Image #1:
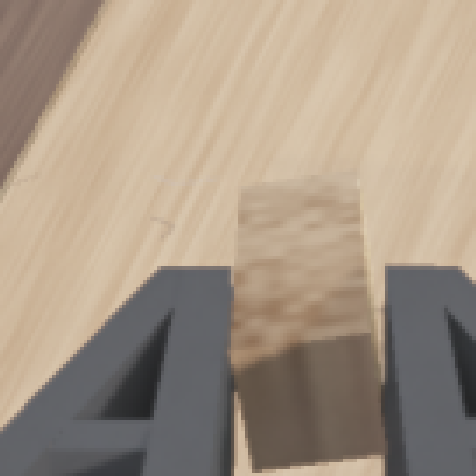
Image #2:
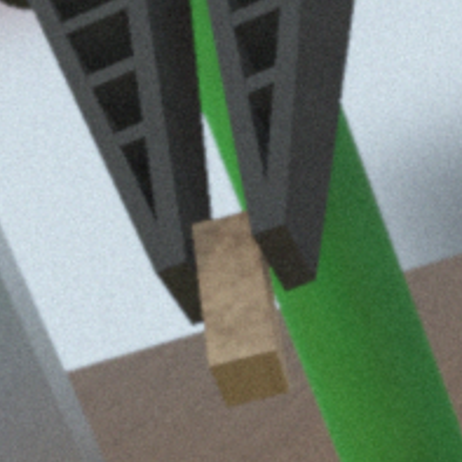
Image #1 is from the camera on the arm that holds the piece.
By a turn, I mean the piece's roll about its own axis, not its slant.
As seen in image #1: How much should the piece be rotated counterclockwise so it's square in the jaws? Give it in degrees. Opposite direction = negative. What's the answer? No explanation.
-8
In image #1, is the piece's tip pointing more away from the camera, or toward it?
away
